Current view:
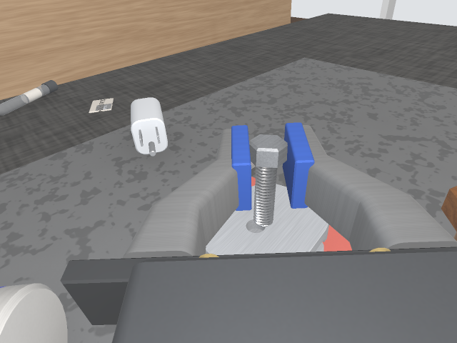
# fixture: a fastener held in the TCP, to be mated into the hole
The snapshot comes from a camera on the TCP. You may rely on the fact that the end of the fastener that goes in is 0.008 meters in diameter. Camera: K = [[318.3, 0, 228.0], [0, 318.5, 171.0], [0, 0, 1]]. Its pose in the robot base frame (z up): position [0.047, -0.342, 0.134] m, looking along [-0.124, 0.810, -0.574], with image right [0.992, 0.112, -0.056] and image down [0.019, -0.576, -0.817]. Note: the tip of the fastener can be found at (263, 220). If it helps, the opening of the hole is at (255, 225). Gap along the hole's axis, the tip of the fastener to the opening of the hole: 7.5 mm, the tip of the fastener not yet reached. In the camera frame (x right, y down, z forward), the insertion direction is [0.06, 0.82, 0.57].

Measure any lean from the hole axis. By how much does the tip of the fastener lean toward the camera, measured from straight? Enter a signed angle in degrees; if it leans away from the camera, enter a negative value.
4.6°

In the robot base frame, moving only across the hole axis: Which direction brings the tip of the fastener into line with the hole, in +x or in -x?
-x

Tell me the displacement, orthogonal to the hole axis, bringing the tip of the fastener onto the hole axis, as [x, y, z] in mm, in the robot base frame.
[-3.2, 4.5, 0.0]

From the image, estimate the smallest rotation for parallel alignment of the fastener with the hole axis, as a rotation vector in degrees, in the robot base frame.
[5, -2, 0]

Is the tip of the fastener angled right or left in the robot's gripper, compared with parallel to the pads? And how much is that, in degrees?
2.9° left

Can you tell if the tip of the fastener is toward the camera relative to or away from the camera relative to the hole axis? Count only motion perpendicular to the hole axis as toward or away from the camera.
toward

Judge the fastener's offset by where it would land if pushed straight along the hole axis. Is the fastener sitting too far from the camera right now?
No

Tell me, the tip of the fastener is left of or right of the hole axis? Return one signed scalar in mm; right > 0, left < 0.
3.1

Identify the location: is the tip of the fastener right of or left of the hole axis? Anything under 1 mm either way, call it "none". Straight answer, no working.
right

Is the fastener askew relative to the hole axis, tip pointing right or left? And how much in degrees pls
2.4° left

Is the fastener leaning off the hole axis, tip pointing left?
yes

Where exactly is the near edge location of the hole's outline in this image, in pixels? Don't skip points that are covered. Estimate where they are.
(255, 232)

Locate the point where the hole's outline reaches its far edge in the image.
(255, 219)

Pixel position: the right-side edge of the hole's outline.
(265, 226)

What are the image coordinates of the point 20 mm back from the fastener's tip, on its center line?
(265, 178)

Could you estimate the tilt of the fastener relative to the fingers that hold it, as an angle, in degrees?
99.1

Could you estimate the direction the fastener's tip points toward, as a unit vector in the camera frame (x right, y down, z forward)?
[0.01, 0.86, 0.51]

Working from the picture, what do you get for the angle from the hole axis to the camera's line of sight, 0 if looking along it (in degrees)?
45.2

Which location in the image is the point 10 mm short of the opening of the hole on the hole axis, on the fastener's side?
(255, 208)

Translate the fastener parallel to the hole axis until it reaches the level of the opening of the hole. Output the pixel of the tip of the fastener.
(263, 233)
